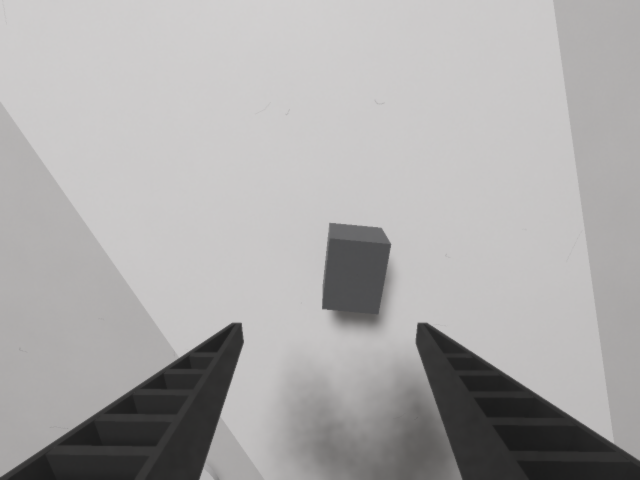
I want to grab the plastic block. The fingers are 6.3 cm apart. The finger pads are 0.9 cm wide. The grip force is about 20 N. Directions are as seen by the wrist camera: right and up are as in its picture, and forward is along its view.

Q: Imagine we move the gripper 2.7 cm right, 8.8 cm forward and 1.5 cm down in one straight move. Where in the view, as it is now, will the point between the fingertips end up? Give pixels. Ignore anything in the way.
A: (365, 312)

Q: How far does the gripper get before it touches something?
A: About 7.7 cm

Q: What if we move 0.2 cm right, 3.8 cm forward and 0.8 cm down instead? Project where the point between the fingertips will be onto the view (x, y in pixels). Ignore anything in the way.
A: (330, 324)

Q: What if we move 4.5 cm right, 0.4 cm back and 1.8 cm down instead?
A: (458, 386)

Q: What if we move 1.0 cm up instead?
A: (328, 303)
